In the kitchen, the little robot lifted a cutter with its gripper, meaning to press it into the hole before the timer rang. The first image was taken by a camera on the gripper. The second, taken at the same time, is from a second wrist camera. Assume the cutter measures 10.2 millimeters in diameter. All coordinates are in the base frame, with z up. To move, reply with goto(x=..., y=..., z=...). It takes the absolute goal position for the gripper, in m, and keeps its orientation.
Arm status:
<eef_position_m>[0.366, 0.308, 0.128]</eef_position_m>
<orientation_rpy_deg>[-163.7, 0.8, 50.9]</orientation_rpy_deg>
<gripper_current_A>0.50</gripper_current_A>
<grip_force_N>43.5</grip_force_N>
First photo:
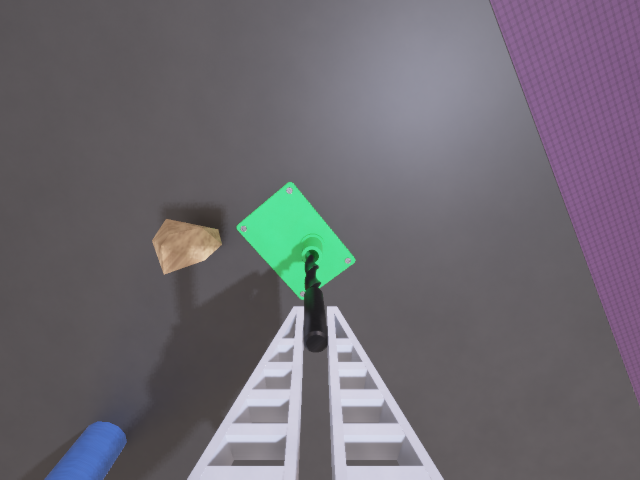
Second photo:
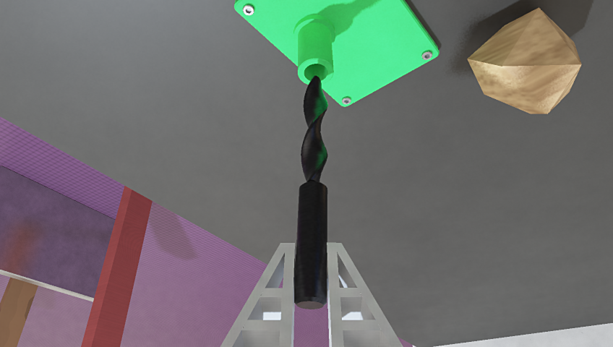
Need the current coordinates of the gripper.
[0.366, 0.308, 0.128]
